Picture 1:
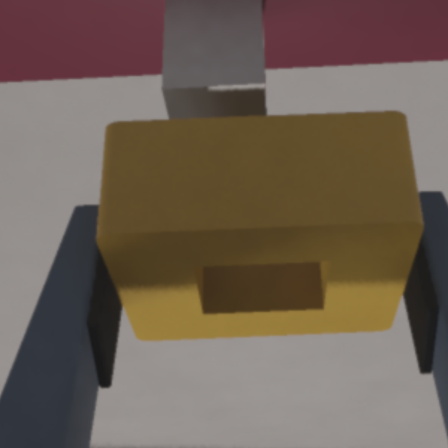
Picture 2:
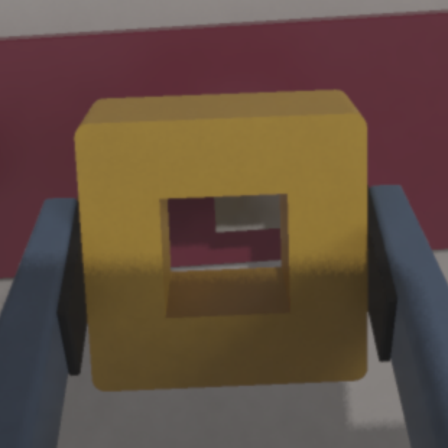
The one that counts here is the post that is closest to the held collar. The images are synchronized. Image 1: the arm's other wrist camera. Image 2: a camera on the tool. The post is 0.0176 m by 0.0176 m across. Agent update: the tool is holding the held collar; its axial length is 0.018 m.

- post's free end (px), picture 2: (258, 187)
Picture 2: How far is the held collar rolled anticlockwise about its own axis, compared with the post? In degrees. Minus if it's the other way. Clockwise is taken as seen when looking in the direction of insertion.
-1.4
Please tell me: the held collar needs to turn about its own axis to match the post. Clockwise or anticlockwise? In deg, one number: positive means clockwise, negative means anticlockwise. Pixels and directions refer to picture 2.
-1.4
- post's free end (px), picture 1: (217, 114)
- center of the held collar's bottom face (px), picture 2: (224, 216)
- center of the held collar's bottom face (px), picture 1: (258, 186)
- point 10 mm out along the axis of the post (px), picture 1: (217, 163)
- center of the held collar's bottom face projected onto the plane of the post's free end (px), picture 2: (223, 189)
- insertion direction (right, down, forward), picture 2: [-0.02, -0.18, 0.98]
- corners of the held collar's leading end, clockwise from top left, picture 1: (102, 120), (408, 108), (379, 237), (142, 246)
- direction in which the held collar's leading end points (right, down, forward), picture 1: [-0.04, -0.82, 0.57]
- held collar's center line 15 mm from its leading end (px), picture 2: (225, 249)
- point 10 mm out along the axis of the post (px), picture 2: (261, 204)
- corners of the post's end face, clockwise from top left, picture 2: (210, 146), (300, 141), (304, 226), (216, 232)
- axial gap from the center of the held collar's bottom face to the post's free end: 14.9 mm
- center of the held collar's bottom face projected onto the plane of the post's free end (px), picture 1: (256, 111)
